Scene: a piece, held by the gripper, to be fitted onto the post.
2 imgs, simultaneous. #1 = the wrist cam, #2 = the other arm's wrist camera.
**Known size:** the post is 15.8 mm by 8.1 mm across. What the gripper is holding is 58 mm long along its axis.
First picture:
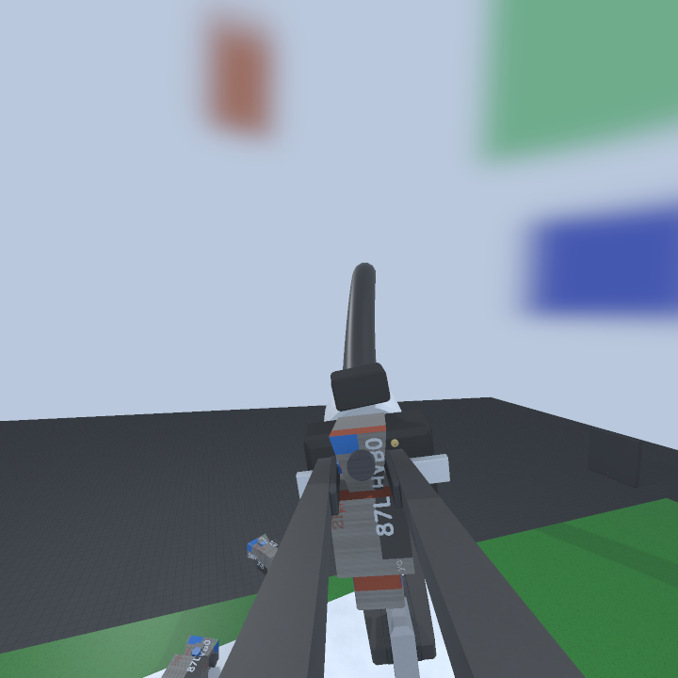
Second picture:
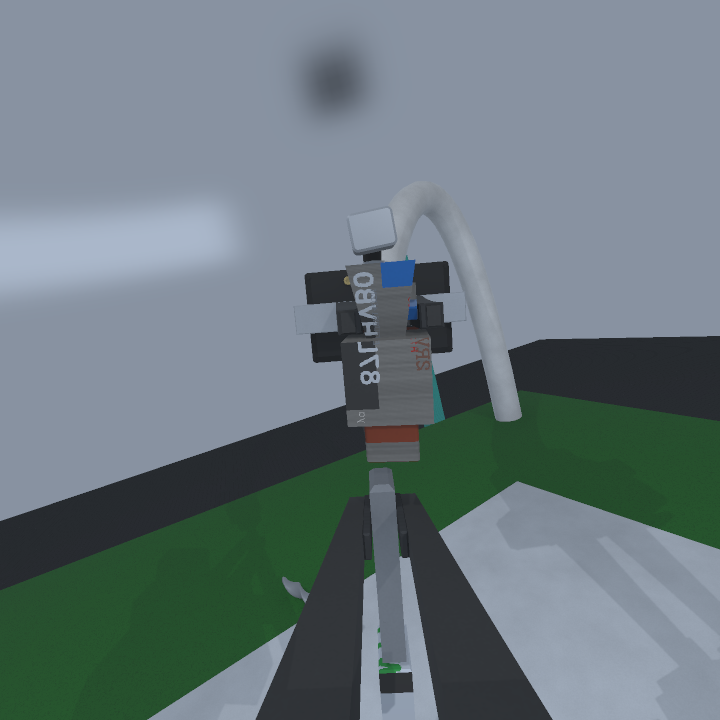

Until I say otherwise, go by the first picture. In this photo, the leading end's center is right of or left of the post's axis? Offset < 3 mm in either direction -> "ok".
left

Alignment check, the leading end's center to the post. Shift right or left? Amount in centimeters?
0.5 cm right

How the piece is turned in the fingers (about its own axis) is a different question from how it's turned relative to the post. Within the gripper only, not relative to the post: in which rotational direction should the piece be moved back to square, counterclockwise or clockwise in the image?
Counterclockwise

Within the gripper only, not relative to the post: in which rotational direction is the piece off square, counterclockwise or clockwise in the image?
Clockwise

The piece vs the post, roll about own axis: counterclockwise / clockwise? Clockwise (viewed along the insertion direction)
clockwise

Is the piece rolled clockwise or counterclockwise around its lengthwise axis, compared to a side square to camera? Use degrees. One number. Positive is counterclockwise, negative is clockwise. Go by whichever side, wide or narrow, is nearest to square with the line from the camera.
-5

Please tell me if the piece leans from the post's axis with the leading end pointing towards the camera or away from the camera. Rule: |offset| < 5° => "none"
none

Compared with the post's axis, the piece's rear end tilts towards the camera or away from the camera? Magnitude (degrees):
3° away
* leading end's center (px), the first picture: (380,584)
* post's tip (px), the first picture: (398,611)
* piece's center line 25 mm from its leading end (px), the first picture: (371,514)
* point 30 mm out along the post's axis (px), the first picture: (387,529)
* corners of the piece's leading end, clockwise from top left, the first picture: (359,564), (400,561), (405,608), (356,611)
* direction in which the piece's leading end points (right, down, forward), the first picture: [0.13, 0.99, -0.01]
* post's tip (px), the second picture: (380,475)
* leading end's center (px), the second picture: (393,445)
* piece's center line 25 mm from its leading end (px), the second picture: (389,371)
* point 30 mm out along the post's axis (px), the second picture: (374,388)
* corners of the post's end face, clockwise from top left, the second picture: (373,468), (386,467), (388,484), (374,484)
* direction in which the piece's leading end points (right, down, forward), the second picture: [0.08, 0.98, 0.19]
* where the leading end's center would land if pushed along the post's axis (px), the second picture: (395,475)
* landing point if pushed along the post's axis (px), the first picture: (384,611)

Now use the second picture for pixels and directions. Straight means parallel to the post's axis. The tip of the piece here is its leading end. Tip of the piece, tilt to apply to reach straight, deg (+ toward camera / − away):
3°
